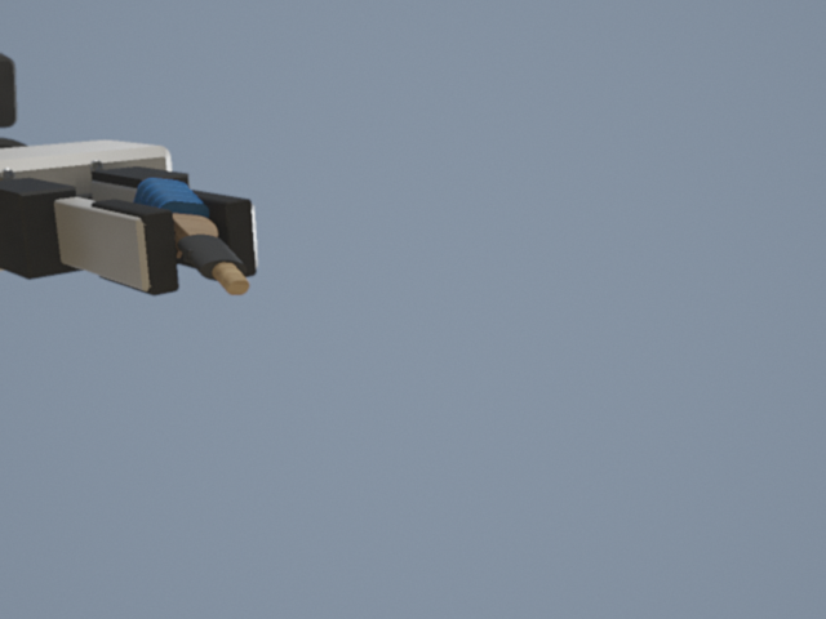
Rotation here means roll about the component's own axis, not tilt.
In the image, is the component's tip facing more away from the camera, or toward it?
Toward

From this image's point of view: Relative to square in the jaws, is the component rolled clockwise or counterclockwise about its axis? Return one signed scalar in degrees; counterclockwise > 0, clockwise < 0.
-12

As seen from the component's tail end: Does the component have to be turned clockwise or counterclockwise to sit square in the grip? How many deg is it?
Clockwise, 12°

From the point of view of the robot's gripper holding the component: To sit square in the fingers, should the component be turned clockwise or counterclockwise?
Clockwise
